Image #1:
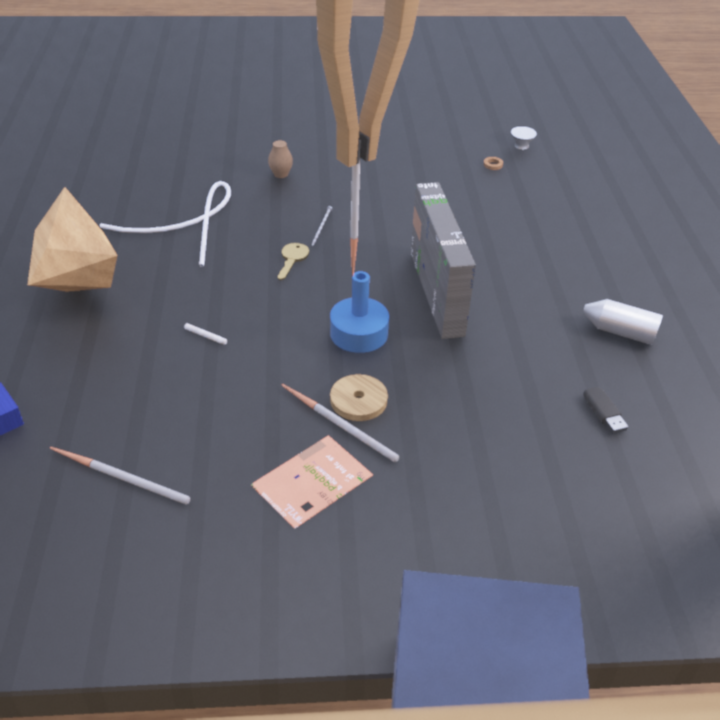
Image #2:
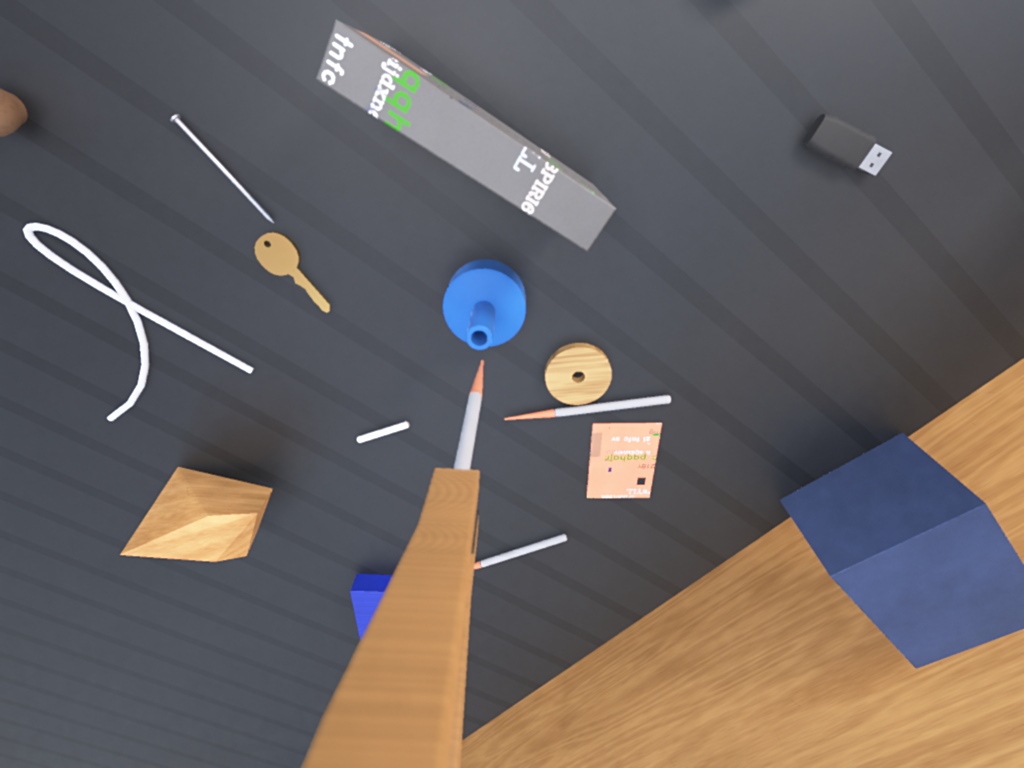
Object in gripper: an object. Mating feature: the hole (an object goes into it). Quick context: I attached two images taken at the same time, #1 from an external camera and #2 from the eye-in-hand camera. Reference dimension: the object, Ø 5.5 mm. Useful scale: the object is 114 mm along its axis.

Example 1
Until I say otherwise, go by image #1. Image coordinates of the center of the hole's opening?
(360, 276)
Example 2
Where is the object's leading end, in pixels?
(352, 276)
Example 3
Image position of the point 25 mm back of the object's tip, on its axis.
(353, 249)
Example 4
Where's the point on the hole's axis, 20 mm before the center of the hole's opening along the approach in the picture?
(361, 255)
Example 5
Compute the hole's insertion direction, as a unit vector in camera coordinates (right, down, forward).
[-0.02, 0.73, 0.68]
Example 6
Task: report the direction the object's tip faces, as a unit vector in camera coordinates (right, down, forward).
[-0.03, 0.75, 0.66]
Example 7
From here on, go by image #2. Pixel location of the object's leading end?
(482, 361)
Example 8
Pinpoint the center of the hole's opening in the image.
(479, 338)
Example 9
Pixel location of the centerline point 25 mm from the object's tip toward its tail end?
(477, 385)
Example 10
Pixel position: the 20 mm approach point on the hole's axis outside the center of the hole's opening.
(476, 356)
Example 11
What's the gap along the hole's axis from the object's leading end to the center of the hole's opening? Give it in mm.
6.1 mm
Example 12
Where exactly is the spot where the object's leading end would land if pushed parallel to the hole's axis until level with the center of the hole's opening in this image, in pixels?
(483, 355)
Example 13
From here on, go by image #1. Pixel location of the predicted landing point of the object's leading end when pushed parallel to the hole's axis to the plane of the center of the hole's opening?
(352, 282)
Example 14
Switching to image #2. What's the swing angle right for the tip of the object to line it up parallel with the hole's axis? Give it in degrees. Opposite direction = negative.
-1.0
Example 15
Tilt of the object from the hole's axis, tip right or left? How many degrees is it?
1.0° right
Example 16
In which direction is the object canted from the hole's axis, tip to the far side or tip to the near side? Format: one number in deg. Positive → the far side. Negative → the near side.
0.9
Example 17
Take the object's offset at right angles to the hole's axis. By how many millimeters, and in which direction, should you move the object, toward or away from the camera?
9.3 mm toward the camera
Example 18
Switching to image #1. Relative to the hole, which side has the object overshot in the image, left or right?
Left
